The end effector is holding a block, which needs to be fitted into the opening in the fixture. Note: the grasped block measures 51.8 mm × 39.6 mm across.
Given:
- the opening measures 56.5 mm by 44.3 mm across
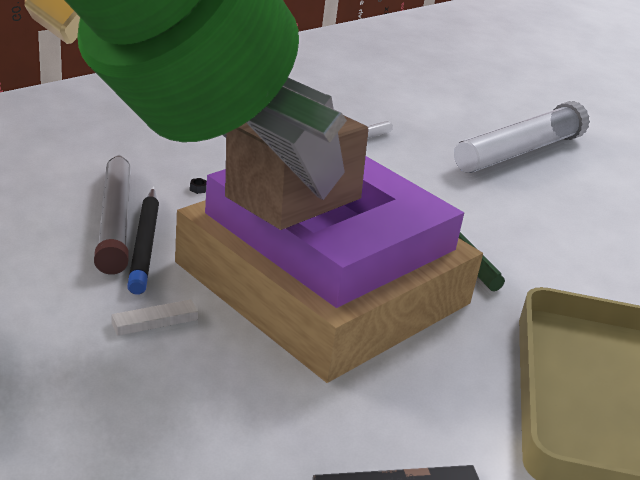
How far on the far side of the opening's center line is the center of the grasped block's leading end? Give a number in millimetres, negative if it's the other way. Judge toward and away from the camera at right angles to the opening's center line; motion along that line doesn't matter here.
-13.3
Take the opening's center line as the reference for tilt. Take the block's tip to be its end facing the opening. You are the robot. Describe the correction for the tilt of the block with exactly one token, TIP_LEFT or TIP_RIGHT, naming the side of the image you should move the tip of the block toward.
TIP_LEFT
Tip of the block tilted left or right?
Right
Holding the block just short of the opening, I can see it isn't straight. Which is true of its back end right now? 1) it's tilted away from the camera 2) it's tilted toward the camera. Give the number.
1
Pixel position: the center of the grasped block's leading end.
(293, 198)
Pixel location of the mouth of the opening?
(324, 195)
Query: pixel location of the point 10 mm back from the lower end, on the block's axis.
(294, 180)
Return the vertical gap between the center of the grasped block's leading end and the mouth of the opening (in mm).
3.4
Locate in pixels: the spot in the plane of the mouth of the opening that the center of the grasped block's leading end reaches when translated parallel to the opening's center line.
(292, 205)
